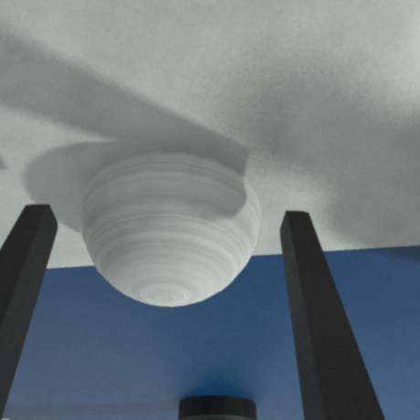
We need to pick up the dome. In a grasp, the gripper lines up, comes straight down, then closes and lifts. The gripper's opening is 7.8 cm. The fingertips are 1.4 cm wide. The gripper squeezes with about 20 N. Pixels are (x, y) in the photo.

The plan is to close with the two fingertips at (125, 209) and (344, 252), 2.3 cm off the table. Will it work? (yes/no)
no
